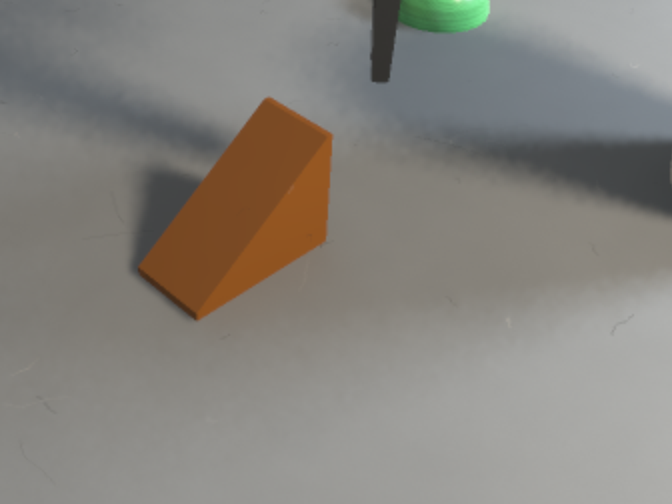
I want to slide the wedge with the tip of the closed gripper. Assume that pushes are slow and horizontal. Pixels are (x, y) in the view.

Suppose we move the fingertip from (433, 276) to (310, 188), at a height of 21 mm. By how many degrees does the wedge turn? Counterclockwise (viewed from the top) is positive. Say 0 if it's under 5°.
18
